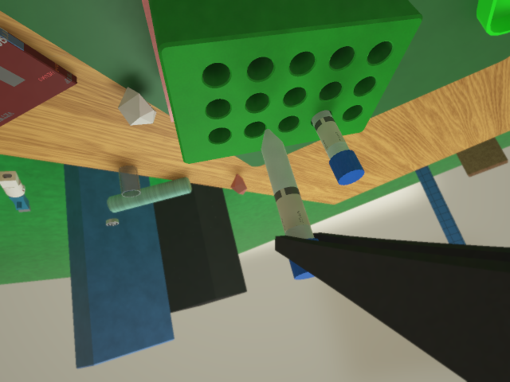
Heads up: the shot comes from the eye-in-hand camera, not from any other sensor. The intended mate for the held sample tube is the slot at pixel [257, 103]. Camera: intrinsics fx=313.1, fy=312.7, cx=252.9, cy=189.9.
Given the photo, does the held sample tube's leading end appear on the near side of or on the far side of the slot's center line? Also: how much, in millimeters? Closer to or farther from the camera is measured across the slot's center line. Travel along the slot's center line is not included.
far side, 10 mm
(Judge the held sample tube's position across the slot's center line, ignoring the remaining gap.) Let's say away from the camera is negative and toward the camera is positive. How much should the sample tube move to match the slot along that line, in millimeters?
+10 mm
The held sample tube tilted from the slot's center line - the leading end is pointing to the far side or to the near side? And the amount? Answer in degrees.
near side, 1°
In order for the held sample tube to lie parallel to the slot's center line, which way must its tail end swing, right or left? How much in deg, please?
right, 3°
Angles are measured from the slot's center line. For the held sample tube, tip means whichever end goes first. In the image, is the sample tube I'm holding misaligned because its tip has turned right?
Yes
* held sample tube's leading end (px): (267, 130)
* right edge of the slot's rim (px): (269, 98)
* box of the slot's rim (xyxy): [245, 93, 269, 112]
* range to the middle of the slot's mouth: 16.7 cm
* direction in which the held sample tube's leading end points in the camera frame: [-0.22, -0.86, 0.46]
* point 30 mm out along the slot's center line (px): (275, 148)
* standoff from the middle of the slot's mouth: 11 mm
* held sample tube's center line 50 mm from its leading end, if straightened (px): (299, 214)
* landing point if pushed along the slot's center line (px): (261, 115)
